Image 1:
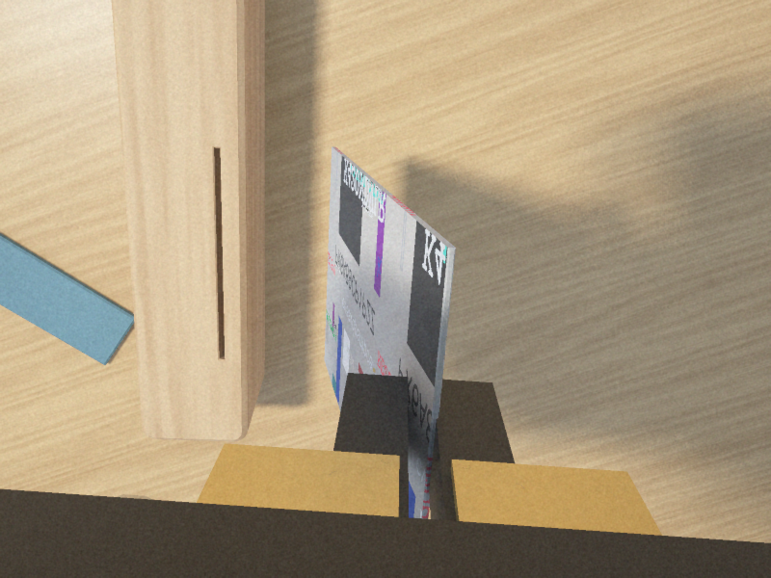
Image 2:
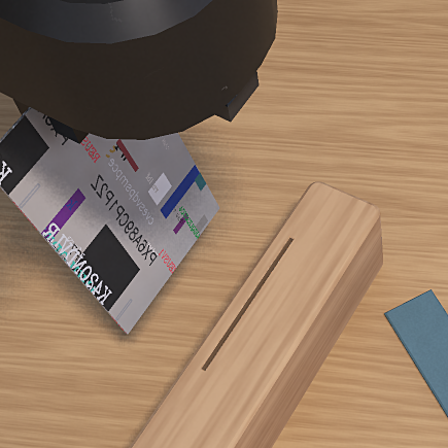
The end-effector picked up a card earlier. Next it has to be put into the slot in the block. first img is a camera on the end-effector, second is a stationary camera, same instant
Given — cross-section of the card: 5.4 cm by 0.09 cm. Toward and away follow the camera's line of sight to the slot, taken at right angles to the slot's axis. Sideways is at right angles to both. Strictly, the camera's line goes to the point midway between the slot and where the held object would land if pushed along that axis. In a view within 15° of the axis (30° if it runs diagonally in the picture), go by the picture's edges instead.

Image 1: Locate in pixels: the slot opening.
[219, 259]
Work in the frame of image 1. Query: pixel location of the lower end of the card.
[329, 259]
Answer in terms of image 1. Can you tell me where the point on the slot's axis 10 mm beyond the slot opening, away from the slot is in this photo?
[210, 272]
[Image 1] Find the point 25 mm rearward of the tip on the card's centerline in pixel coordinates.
[346, 293]
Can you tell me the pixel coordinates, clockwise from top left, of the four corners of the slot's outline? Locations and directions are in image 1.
[213, 151], [220, 151], [224, 356], [218, 356]
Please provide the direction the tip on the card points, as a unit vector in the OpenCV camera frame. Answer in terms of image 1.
[-0.22, -0.33, 0.92]
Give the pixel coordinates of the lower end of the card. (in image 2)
[174, 268]
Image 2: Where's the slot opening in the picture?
[249, 300]
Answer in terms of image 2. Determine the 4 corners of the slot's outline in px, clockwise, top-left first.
[288, 238], [292, 240], [206, 367], [202, 365]
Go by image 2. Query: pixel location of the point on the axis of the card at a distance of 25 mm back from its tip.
[144, 224]
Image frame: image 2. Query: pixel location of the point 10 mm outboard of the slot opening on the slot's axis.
[244, 286]
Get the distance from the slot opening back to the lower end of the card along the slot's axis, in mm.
4
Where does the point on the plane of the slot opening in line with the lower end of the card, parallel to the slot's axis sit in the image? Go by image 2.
[177, 273]
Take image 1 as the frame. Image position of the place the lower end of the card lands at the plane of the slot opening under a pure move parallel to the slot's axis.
[330, 255]
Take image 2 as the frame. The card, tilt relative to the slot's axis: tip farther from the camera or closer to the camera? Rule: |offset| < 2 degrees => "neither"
closer
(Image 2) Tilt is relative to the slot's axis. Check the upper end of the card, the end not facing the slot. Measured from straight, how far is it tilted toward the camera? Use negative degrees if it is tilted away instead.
-8°
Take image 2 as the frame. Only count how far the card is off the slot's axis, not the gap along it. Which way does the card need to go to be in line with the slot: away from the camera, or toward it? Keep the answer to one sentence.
It needs to go toward the camera.
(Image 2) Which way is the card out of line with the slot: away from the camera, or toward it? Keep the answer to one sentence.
It is out of line away from the camera.
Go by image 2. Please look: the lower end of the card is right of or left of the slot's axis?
left
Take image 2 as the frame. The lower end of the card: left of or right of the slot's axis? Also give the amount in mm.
18 mm left
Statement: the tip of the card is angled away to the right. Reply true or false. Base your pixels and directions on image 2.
true
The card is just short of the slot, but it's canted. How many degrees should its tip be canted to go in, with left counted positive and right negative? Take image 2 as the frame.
+6°
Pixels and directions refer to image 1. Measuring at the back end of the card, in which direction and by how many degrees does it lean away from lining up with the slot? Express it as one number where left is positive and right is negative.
-10°
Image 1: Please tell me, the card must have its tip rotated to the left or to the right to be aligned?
To the right.
